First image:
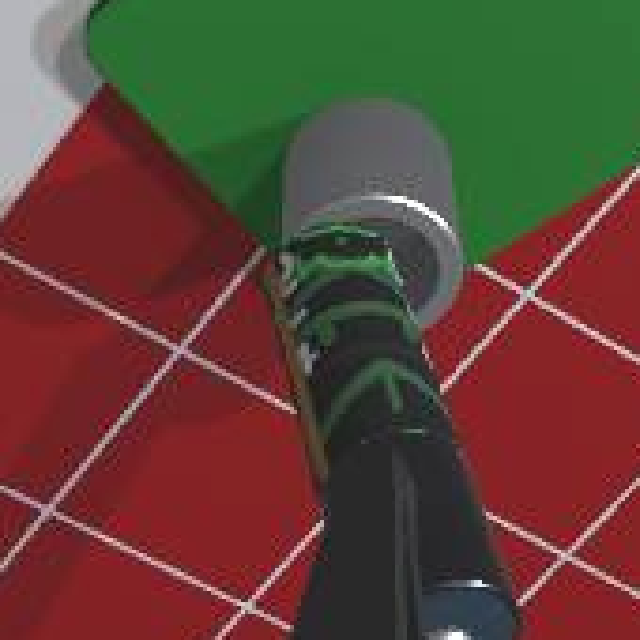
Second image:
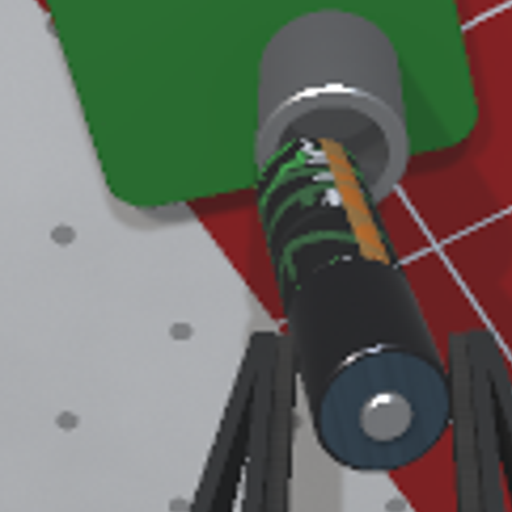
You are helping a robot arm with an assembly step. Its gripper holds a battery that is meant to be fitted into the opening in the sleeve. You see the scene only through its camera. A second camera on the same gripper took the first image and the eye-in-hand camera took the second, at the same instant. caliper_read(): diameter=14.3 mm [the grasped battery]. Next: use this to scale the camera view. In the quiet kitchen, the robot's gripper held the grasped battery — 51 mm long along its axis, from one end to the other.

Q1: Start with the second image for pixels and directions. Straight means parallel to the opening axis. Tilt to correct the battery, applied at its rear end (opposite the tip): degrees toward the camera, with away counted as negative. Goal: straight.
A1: -8°
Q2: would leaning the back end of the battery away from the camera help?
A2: yes
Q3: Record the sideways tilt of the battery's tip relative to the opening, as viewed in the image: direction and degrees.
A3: Left, 8°
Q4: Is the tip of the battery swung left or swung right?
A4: It's swung left.
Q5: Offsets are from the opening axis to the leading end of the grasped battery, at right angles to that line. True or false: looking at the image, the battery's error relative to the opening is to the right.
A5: False
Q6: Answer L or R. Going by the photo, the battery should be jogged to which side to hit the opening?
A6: R
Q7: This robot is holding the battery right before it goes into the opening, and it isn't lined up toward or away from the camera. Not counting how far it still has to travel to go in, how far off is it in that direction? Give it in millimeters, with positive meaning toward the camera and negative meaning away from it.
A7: -4 mm
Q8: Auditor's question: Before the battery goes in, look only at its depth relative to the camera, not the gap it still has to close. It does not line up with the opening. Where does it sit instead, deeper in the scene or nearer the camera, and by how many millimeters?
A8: Deeper in the scene, 4 mm
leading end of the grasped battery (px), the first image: x=328, y=273
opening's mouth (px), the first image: x=373, y=273
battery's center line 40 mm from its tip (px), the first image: x=414, y=554
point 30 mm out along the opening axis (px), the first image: x=382, y=459
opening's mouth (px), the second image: x=332, y=154
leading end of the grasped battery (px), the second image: x=308, y=186
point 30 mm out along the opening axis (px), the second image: x=338, y=303
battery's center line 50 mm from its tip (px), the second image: x=384, y=412
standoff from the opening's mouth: 1 mm
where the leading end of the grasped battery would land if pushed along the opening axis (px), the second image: x=308, y=180
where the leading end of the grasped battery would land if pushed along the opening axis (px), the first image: x=327, y=265
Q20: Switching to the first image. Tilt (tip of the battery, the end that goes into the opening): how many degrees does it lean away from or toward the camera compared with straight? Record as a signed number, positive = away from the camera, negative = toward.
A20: -4°
